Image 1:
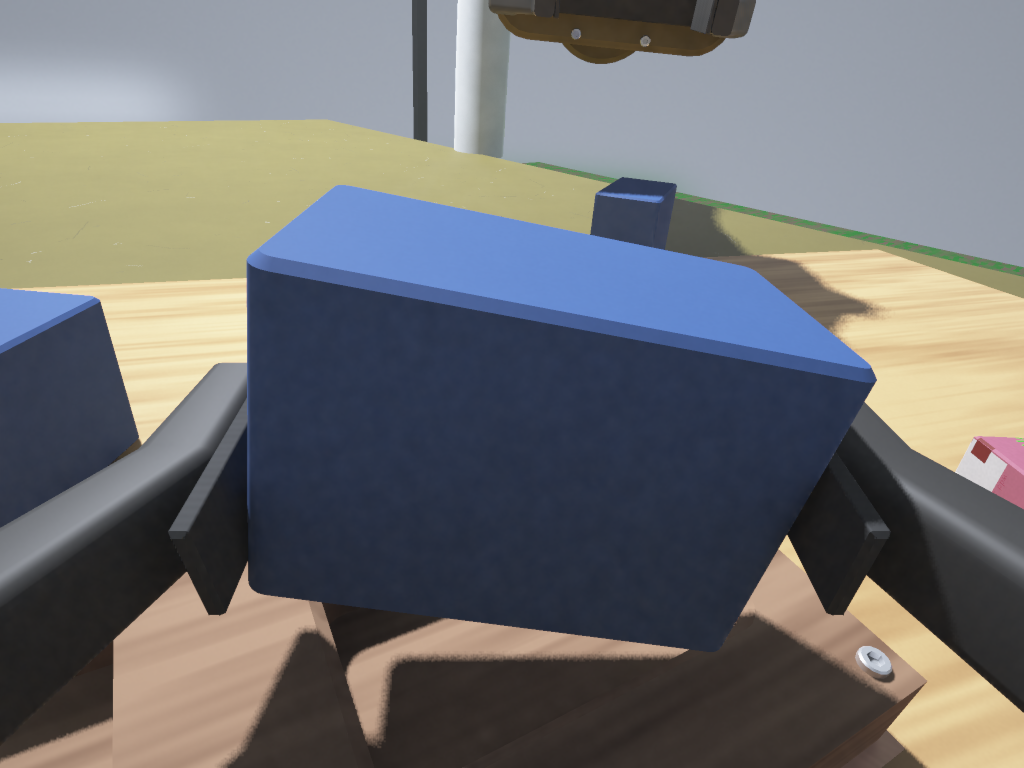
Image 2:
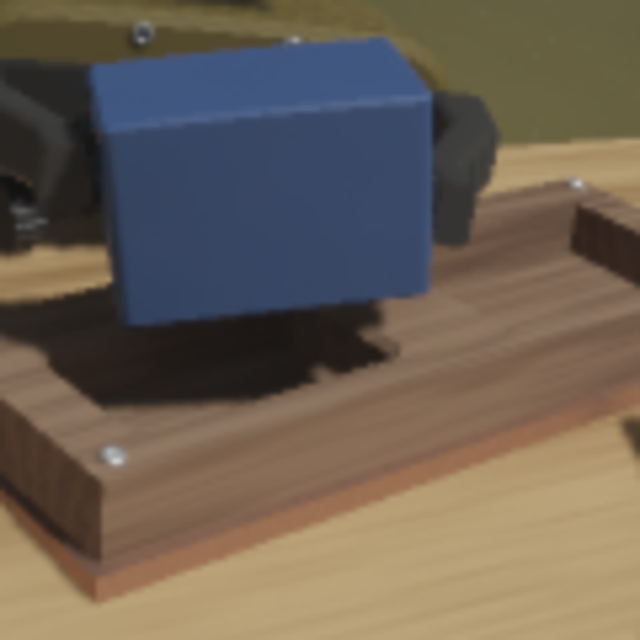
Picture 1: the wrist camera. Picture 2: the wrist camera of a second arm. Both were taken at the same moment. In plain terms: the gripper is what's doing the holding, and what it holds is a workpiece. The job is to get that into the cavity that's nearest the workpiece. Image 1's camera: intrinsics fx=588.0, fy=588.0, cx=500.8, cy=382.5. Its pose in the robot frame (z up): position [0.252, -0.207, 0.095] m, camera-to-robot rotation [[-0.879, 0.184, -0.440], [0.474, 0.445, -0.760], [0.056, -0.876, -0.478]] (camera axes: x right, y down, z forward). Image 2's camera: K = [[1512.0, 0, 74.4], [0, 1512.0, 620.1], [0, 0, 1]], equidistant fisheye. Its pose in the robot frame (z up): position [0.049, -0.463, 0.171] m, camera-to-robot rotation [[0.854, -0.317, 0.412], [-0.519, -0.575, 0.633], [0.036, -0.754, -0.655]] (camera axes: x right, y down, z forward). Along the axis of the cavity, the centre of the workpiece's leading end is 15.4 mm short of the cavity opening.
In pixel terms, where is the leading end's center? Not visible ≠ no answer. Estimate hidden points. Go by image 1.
(493, 533)
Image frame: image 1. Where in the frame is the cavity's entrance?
(535, 590)
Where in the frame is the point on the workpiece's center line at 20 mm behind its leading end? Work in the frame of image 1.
(524, 417)
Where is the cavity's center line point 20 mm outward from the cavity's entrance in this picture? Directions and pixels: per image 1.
(552, 500)
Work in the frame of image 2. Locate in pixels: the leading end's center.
(264, 272)
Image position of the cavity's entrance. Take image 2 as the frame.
(221, 350)
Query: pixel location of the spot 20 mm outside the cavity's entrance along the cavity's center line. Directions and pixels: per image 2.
(226, 257)
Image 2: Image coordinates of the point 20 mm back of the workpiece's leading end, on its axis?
(259, 180)
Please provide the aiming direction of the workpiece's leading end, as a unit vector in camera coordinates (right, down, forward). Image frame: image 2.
[0.11, 0.75, 0.65]
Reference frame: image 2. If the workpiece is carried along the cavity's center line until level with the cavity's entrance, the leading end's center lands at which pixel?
(259, 343)
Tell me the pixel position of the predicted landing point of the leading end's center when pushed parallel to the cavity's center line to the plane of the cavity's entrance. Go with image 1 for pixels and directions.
(485, 601)
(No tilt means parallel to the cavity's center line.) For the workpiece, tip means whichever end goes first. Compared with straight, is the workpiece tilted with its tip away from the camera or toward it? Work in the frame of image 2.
It's tilted with its tip away from the camera.
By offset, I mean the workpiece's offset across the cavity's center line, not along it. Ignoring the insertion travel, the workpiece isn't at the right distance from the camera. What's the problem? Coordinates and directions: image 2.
It's too far from the camera.
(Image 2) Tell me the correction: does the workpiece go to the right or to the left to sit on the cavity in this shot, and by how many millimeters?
To the left, 7 millimeters
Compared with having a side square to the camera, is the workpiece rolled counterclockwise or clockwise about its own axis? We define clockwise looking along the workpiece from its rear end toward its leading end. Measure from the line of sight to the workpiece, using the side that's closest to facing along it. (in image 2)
Counterclockwise
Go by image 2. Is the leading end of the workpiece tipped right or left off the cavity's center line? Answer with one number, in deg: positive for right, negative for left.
6
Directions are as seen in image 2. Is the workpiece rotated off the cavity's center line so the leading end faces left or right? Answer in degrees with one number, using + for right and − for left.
6
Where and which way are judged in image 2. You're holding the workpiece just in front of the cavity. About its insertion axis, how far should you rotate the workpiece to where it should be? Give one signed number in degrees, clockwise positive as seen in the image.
-28°
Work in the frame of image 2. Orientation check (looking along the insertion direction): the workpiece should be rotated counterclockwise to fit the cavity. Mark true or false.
True
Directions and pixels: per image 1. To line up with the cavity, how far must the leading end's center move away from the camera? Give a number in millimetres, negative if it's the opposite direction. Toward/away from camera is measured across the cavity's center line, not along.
4
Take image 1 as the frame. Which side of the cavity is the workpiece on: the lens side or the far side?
the lens side
